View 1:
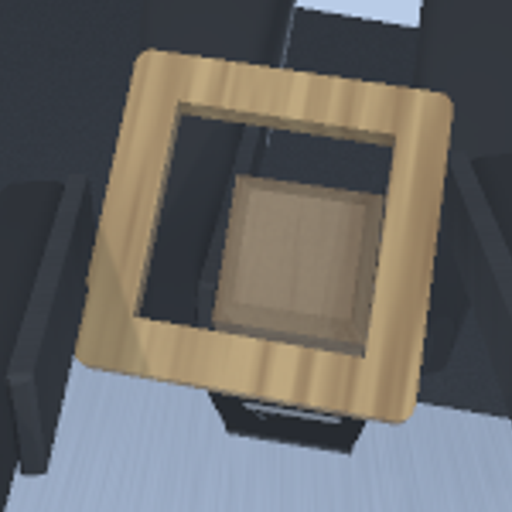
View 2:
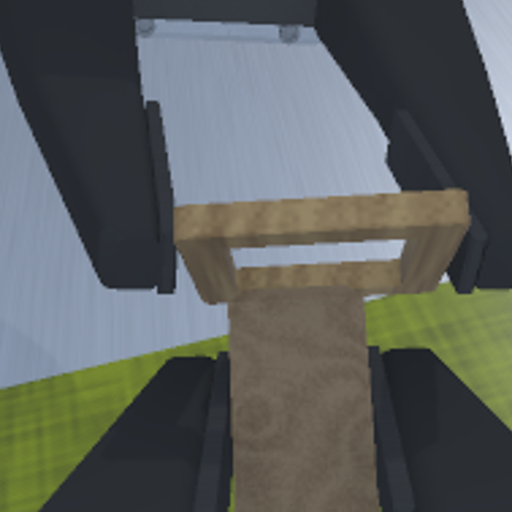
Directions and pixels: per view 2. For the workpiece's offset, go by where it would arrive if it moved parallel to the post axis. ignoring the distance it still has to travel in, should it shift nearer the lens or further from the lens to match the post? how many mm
further from the lens, 0.6 mm

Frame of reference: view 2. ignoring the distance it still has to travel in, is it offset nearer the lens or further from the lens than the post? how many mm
nearer the lens, 0.6 mm

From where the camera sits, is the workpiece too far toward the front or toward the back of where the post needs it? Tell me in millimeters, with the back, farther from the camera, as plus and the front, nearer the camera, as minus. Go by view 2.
-0.6 mm

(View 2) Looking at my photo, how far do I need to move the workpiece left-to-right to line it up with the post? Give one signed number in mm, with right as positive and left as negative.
-3.5 mm

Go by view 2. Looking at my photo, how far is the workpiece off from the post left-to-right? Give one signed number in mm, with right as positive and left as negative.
+3.5 mm

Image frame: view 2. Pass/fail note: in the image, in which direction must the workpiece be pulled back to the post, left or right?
Left
